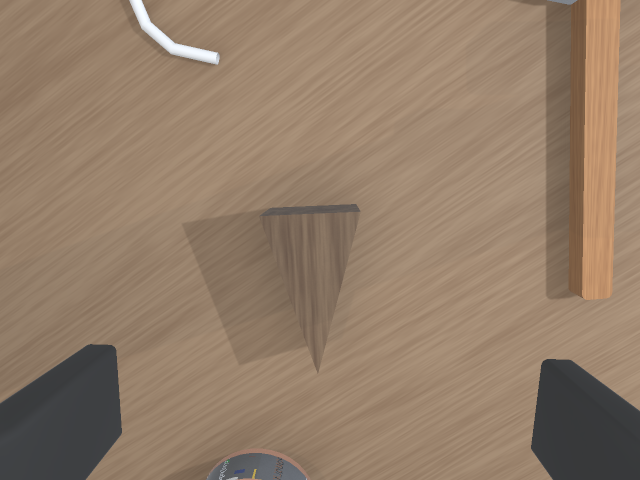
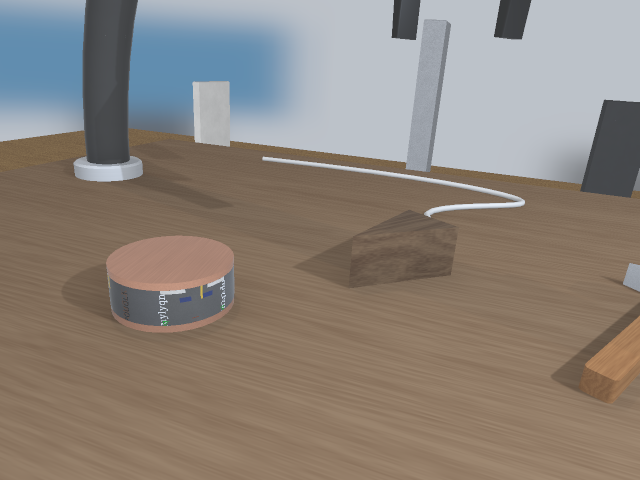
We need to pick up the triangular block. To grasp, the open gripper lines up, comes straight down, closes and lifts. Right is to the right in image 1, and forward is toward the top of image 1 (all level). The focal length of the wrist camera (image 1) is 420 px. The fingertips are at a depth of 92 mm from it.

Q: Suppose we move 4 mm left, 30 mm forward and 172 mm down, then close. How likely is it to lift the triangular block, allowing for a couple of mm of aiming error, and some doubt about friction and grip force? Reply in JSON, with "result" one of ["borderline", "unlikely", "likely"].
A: {"result": "borderline"}
